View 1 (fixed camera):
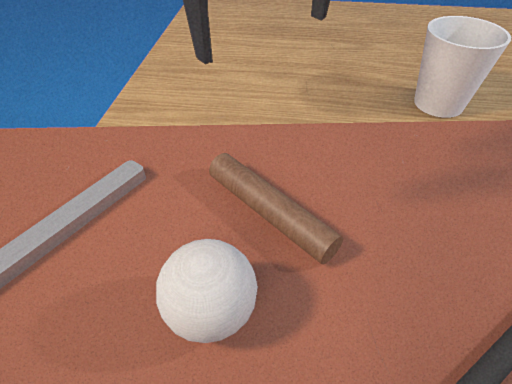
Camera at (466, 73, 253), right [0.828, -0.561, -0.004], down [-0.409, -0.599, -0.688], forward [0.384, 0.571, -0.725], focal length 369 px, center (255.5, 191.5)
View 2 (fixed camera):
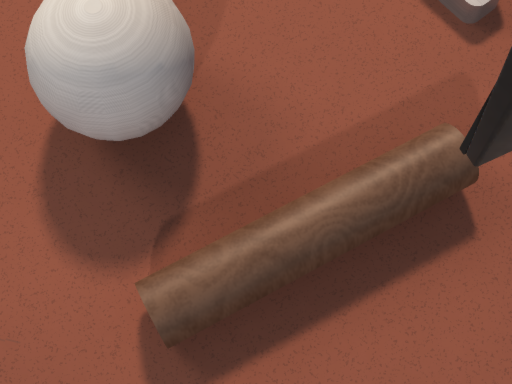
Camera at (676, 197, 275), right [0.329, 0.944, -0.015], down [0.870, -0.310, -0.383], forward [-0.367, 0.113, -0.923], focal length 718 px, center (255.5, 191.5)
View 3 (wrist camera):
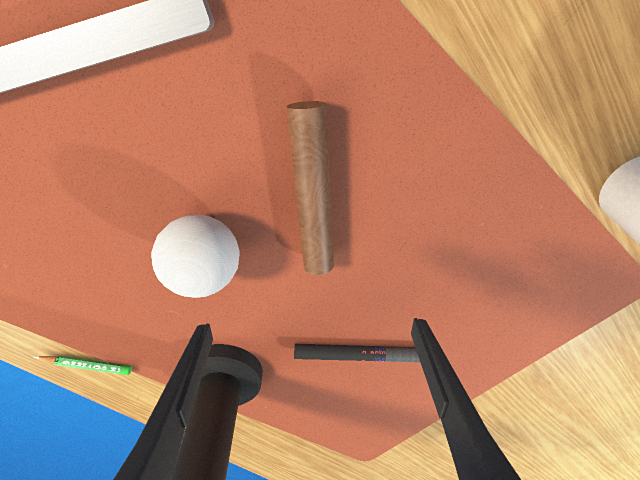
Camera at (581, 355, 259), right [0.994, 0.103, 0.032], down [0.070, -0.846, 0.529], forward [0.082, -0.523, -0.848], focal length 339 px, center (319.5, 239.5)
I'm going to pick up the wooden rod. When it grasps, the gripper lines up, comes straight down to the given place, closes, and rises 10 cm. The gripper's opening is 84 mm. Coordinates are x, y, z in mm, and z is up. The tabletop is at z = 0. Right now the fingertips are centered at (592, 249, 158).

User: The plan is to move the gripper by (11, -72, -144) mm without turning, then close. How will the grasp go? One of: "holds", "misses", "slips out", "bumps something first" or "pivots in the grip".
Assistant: holds

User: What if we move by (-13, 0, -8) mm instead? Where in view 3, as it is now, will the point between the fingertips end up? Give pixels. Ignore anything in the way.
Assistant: (281, 313)

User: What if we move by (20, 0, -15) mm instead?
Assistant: (354, 306)

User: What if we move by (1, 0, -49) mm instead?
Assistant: (313, 260)

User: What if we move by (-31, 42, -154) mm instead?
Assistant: (272, 127)
